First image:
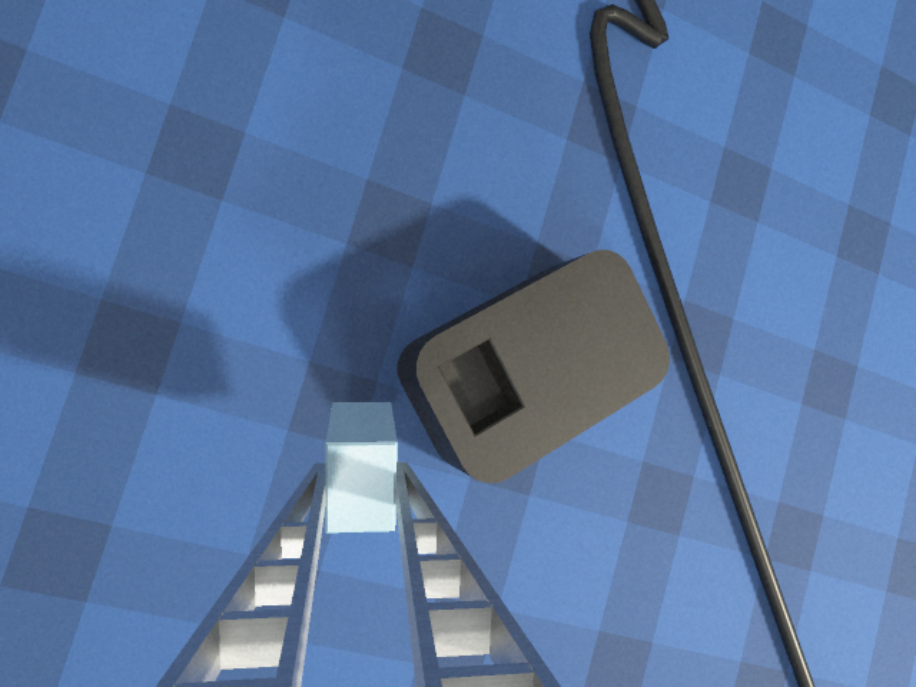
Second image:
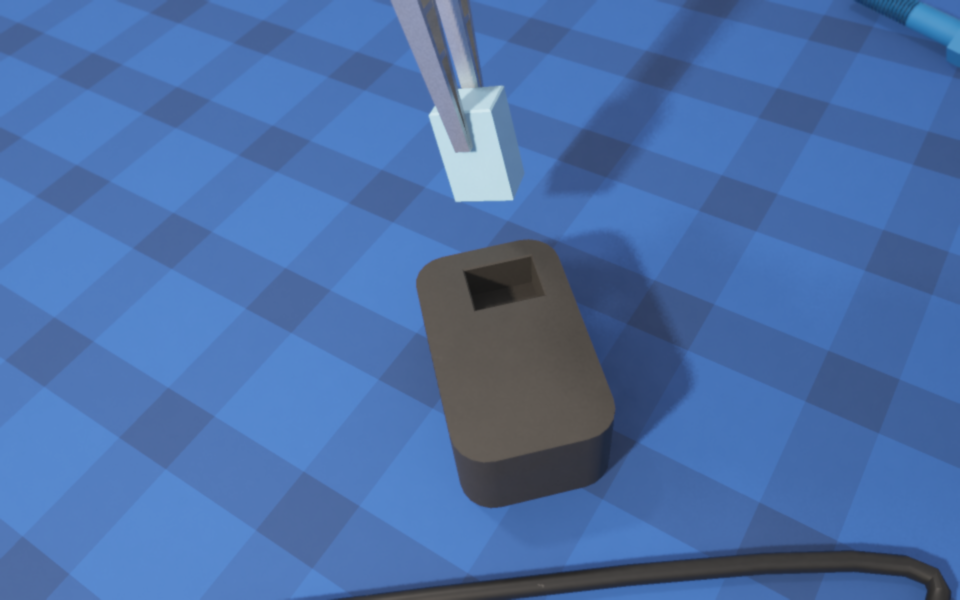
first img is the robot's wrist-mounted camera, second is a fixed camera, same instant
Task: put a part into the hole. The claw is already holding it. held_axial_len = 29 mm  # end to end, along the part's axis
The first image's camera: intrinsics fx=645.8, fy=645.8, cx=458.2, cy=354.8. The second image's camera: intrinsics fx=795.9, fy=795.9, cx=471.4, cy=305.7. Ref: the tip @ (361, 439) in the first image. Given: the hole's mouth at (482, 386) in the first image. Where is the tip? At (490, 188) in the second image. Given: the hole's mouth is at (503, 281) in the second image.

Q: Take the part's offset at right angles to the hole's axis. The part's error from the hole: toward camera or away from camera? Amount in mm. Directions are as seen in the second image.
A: Away from camera, 32.4 mm.

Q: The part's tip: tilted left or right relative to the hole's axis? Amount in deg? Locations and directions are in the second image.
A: right, 9°

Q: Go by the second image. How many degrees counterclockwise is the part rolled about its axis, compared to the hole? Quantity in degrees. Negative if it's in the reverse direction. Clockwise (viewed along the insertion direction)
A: -28

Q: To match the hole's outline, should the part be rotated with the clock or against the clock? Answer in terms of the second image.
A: against

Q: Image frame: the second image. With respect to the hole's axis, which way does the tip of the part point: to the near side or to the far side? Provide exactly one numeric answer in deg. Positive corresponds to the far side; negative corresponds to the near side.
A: -11

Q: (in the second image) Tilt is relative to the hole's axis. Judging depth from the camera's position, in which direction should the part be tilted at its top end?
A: Toward the camera's position
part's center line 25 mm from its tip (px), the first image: (361, 479)
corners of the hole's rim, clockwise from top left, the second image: (464, 269), (531, 255), (545, 294), (475, 309)
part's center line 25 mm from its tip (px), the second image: (470, 113)
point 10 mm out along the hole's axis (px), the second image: (502, 257)
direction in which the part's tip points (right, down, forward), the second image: [0.24, 0.72, 0.65]
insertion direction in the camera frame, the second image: [0.08, 0.61, 0.79]
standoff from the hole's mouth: 3.9 mm
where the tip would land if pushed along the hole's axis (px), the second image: (491, 198)
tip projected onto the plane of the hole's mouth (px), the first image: (359, 437)

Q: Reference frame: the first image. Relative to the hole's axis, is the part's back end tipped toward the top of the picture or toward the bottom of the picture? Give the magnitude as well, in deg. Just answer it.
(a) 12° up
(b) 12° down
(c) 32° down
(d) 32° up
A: b
